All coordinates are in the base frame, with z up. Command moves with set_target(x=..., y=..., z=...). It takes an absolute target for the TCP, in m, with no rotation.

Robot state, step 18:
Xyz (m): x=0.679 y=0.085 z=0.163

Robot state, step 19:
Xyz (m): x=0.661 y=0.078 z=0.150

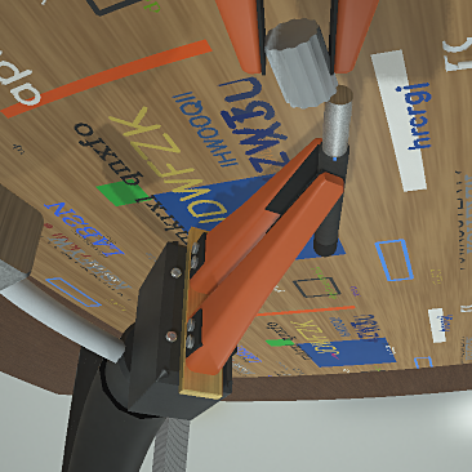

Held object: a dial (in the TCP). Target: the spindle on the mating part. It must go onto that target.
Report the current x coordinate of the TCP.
0.661 m
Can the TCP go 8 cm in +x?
set_target(x=0.741, y=0.078, z=0.150)
